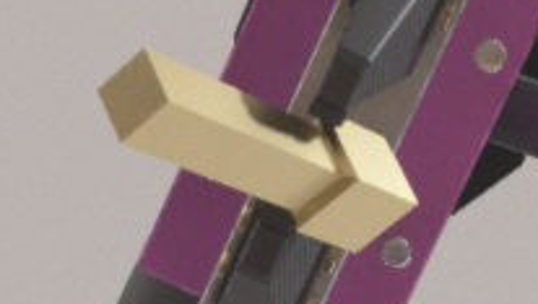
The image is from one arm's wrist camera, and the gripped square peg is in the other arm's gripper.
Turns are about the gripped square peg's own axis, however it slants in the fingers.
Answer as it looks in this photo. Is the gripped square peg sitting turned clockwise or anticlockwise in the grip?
Clockwise
